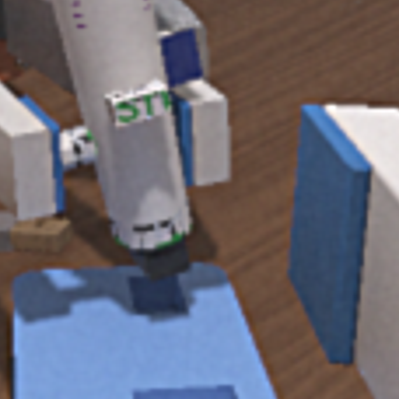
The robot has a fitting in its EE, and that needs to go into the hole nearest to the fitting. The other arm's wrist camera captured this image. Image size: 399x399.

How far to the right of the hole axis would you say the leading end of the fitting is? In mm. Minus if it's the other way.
0.6

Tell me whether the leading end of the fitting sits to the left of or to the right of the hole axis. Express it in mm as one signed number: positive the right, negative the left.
0.6
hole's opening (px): (157, 294)
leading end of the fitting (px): (159, 262)

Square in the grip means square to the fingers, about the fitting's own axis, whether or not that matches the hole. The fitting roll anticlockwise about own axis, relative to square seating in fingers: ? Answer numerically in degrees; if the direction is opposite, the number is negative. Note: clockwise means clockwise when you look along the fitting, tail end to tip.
-6

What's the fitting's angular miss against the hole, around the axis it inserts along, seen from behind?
10 degrees counterclockwise

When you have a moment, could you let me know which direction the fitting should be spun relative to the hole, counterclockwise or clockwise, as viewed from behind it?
Clockwise

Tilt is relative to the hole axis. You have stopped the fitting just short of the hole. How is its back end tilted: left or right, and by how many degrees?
Left, 11°

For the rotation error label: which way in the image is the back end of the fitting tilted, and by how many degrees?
Left, 11°
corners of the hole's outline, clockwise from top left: (126, 276), (177, 274), (189, 312), (135, 315)
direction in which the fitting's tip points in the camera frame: [0.21, 0.95, 0.23]
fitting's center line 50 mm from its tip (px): (108, 29)

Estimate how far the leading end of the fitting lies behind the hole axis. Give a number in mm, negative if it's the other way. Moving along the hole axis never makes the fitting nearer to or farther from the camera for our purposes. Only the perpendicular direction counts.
-7.4

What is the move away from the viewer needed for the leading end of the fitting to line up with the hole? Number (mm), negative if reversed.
7.4
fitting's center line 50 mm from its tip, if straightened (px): (156, 23)
